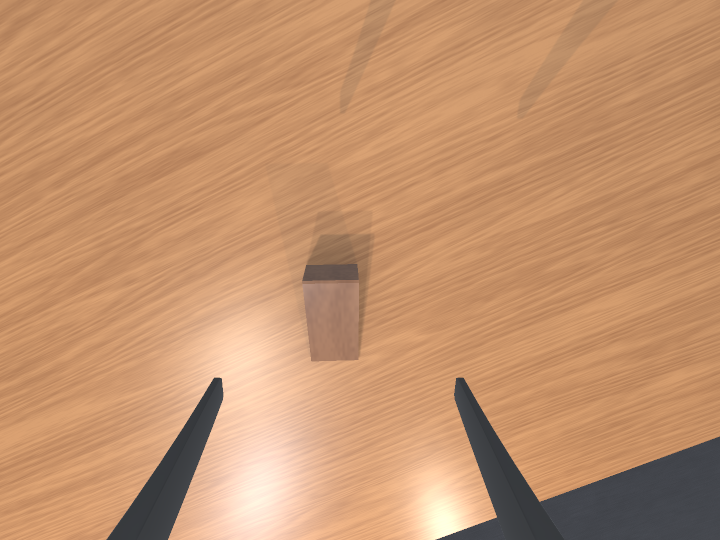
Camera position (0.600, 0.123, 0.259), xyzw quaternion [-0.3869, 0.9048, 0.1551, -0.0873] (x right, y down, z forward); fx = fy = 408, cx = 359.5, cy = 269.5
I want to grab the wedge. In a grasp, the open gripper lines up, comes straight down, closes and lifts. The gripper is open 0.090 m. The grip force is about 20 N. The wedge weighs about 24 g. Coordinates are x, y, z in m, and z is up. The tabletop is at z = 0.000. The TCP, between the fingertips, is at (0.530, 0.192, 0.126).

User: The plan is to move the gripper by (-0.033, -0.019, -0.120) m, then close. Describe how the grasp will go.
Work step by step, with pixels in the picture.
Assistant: Open fingertips: (329, 288) and (462, 289)
Their height above the table: 0.006 m
Way in: a finger hits the wedge at (326, 294).
Answer: A finger hits the wedge on the way in.
